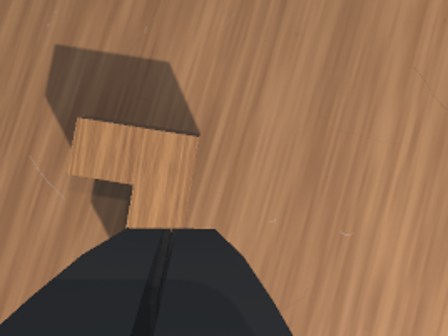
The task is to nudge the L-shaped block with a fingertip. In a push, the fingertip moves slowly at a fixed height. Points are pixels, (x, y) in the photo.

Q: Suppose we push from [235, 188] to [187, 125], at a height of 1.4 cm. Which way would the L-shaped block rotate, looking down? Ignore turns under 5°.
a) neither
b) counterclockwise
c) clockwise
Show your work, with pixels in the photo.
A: In the photo, it goes mostly up.
The center of mass is at [145, 188].
The push's line passes right of the center of mass.
Pushing up, right of the center of mass, turns it counterclockwise.
Answer: b
